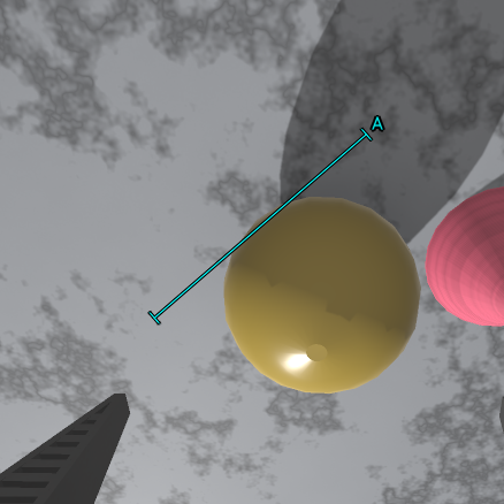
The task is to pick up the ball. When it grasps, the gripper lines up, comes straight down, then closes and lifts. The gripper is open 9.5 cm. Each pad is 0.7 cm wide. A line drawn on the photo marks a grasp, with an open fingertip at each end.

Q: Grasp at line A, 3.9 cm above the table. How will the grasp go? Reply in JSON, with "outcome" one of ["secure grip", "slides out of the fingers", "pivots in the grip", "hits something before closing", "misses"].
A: {"outcome": "slides out of the fingers"}
